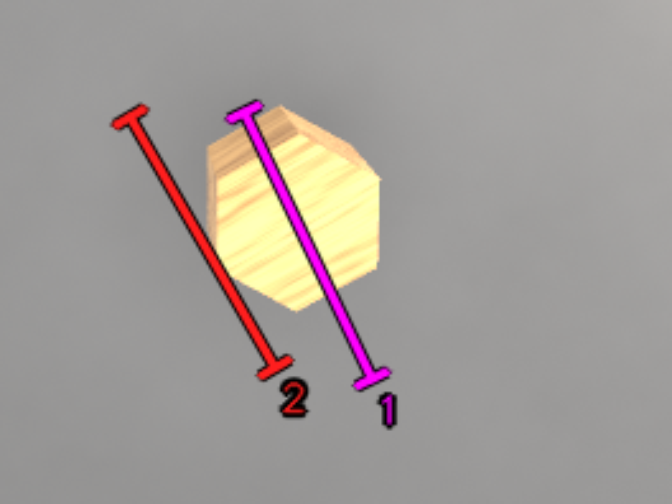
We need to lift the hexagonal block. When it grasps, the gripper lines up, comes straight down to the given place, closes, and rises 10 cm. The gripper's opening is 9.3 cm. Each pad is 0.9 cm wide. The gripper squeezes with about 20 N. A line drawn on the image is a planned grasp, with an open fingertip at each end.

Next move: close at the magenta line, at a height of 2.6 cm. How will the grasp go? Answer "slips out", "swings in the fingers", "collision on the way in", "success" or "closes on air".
success
